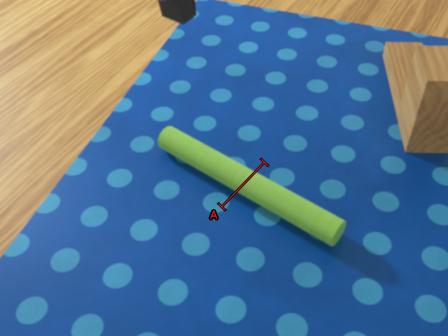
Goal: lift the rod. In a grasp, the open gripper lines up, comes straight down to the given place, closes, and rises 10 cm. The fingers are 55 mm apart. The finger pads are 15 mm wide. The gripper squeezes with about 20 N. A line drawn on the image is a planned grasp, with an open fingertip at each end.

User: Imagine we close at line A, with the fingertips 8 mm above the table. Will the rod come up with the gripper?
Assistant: Yes
